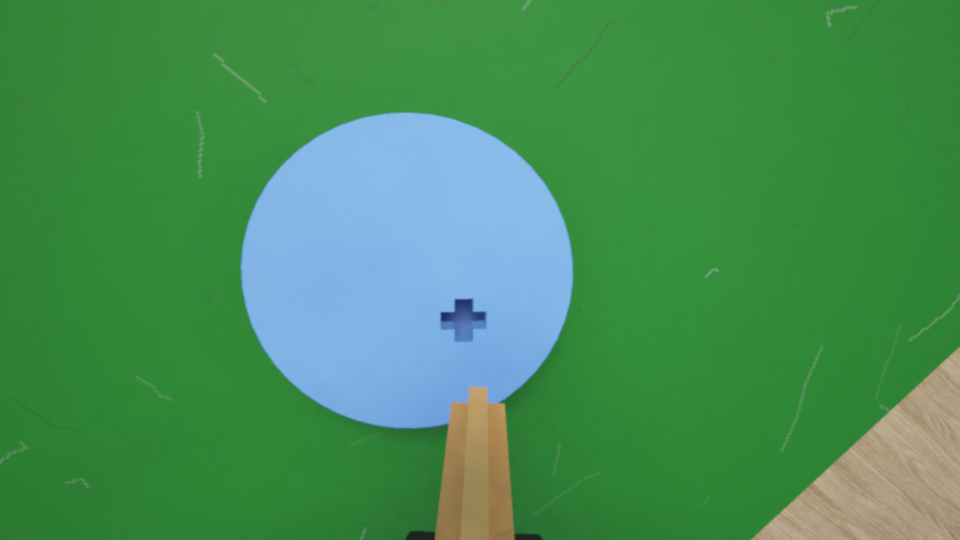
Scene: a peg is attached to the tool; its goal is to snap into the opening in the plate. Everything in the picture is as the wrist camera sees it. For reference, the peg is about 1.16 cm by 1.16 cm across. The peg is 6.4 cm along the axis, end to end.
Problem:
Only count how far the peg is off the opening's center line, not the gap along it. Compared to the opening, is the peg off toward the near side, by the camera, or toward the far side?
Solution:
Toward the far side, 6.9 mm.
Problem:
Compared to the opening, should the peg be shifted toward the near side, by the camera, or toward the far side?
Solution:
Toward the near side, 6.9 mm.
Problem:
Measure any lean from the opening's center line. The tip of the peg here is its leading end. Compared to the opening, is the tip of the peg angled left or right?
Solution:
Right.
